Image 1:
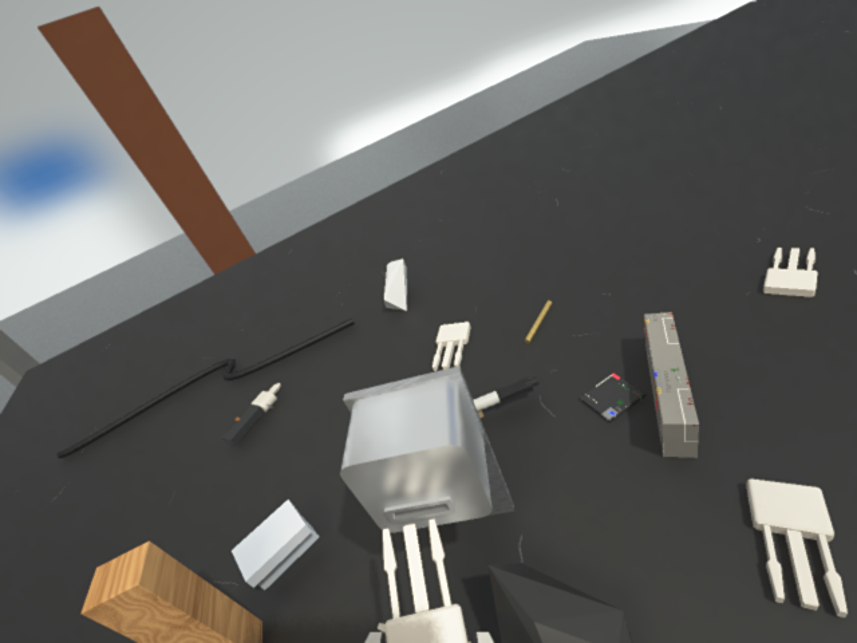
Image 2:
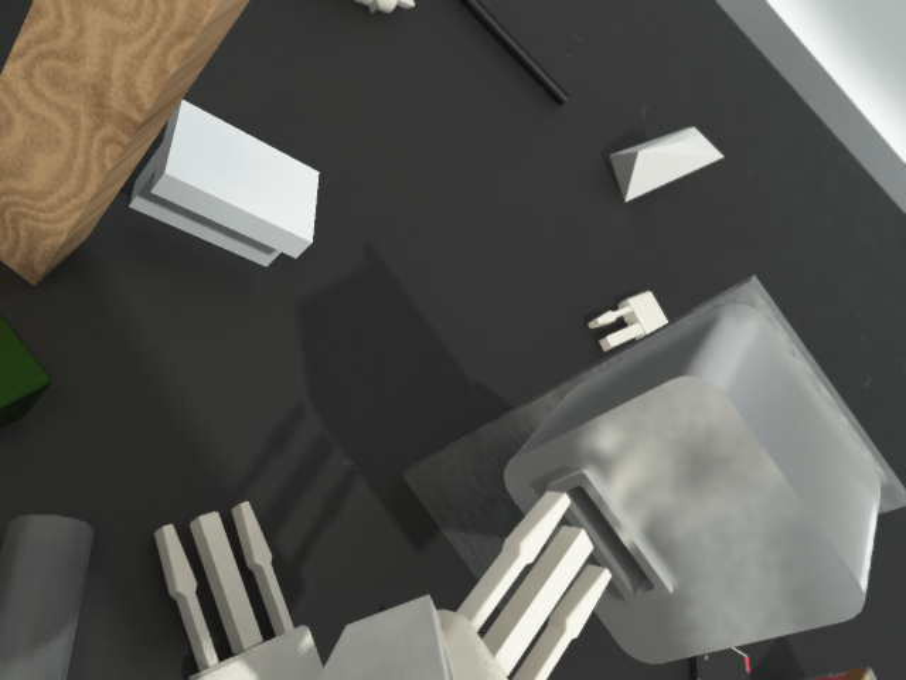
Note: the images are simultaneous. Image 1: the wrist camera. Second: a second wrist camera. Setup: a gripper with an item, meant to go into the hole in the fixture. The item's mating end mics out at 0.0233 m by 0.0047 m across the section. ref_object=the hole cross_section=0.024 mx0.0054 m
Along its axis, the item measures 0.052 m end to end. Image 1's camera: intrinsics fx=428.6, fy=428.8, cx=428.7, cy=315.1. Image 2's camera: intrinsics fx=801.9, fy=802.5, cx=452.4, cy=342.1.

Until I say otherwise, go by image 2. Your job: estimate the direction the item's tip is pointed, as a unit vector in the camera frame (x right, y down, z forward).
[0.59, -0.59, 0.56]
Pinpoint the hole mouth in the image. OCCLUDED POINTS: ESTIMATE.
(607, 540)
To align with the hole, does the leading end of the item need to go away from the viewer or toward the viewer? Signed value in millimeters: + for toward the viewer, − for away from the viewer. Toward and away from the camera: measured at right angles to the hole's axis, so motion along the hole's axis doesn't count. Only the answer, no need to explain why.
-2
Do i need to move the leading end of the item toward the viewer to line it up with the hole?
No
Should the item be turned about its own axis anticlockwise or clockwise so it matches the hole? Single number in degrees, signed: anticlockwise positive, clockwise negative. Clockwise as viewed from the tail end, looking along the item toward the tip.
18
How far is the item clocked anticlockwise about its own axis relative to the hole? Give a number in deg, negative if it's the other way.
-18
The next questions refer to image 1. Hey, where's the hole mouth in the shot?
(420, 511)
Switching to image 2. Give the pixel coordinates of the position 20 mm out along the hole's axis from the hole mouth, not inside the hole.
(566, 610)
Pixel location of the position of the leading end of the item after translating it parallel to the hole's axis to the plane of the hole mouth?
(588, 520)
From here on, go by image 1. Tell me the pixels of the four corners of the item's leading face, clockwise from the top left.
(382, 529), (434, 519), (434, 522), (383, 533)
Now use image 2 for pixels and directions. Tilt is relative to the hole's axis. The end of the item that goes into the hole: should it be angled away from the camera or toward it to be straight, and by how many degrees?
Away from the camera, 17°
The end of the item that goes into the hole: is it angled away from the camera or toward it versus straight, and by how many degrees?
Toward the camera, 17°
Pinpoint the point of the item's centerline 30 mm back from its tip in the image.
(487, 667)
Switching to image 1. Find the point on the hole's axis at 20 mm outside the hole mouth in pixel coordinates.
(419, 563)
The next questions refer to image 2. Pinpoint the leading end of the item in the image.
(579, 534)
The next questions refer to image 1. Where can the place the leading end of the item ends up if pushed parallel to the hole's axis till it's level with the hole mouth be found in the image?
(409, 515)
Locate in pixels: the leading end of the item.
(409, 526)
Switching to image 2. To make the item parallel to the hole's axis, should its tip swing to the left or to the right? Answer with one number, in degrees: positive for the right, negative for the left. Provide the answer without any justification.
-2
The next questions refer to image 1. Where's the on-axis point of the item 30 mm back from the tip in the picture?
(422, 614)
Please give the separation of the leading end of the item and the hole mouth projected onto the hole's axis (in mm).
5 mm
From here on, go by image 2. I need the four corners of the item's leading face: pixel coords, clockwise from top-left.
(545, 490), (566, 493), (612, 577), (592, 572)
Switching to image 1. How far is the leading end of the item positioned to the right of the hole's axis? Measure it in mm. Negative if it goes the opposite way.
-4
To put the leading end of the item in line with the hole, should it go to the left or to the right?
Right
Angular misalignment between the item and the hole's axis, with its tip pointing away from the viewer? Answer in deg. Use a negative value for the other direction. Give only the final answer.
-13
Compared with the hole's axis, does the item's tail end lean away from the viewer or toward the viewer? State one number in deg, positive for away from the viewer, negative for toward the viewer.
13
